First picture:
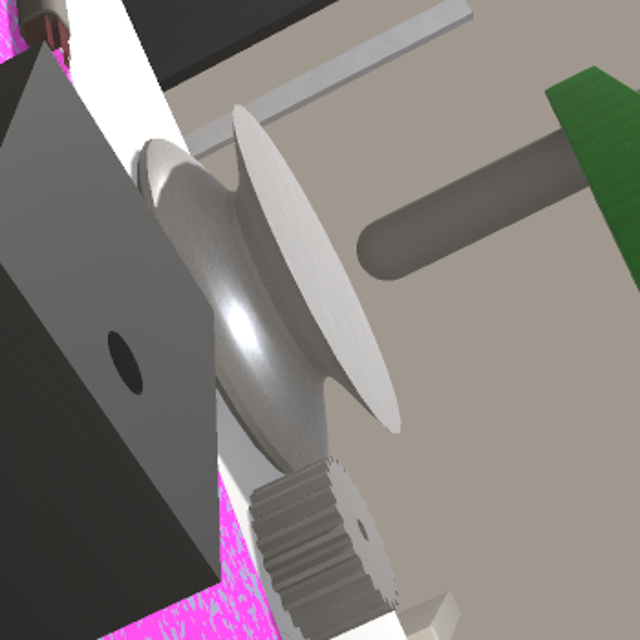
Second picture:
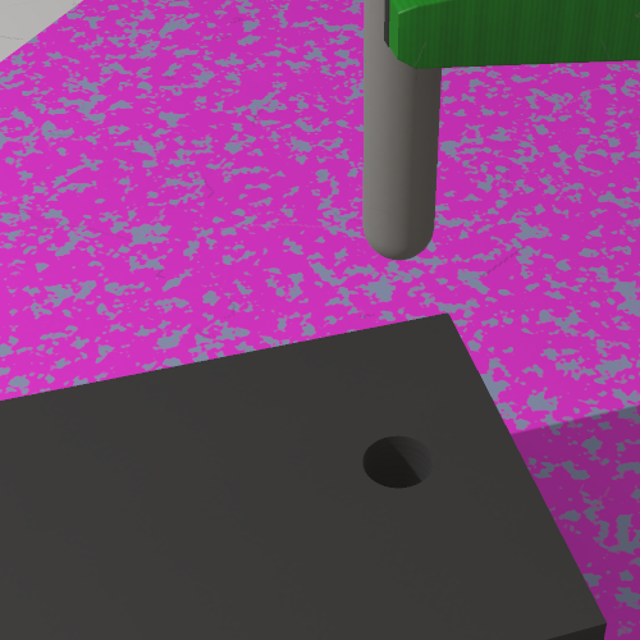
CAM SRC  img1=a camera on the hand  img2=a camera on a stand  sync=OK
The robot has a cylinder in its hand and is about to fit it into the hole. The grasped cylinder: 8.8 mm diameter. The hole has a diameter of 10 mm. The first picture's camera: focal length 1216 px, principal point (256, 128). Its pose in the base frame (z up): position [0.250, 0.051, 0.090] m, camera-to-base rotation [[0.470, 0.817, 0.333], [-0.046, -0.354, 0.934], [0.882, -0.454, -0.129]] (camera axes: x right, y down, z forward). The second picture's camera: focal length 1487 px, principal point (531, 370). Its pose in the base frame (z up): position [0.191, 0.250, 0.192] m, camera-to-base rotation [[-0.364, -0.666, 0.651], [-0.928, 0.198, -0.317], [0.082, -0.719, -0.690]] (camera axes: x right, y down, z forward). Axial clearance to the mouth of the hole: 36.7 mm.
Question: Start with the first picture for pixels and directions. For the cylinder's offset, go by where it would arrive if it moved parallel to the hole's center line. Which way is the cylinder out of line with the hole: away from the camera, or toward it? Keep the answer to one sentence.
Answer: It is out of line away from the camera.

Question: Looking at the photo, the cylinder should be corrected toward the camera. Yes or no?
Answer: Yes

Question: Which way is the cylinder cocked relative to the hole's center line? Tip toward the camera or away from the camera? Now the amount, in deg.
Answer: 0°
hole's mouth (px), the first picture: (125, 362)
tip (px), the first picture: (360, 263)
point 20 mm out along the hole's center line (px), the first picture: (247, 302)
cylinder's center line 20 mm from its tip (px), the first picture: (489, 199)
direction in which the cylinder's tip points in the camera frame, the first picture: [-0.88, 0.45, 0.13]
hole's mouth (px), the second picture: (398, 461)
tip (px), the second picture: (398, 251)
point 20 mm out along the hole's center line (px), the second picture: (401, 359)
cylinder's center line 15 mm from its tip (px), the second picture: (400, 154)
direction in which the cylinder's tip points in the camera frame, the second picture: [-0.08, 0.72, 0.69]
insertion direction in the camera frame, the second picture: [-0.08, 0.72, 0.69]
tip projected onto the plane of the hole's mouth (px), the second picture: (392, 450)
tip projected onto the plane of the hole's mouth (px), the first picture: (133, 374)
